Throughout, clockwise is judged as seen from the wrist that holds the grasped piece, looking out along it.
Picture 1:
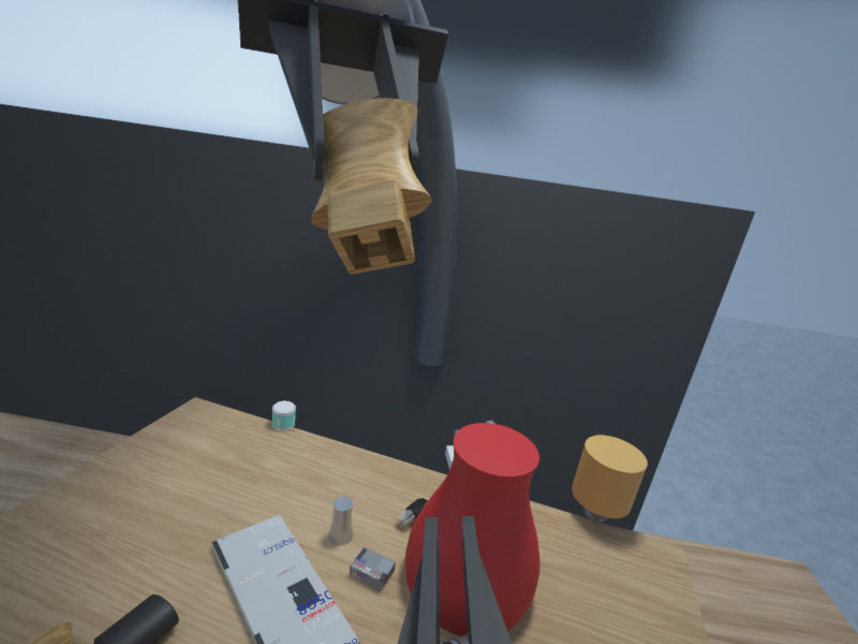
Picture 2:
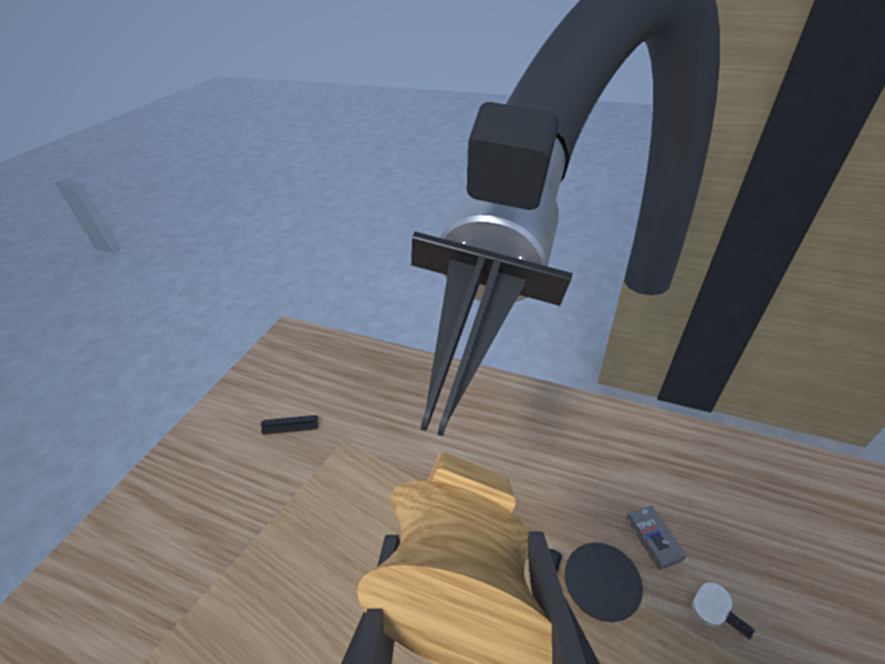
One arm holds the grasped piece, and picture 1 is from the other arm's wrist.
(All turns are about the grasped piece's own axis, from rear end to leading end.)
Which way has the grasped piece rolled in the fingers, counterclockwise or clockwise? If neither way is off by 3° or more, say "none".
Clockwise
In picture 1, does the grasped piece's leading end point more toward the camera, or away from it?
Toward
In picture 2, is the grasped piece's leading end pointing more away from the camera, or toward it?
Away
